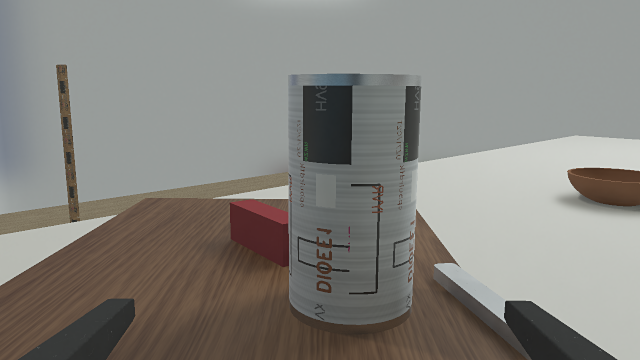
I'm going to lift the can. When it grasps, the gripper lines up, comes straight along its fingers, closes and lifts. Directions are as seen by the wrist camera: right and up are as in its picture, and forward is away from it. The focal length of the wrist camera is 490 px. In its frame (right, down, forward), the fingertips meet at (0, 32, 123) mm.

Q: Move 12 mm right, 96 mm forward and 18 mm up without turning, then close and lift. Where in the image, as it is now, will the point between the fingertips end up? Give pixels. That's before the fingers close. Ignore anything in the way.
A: (347, 212)

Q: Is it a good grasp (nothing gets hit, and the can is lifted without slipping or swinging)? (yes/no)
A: no
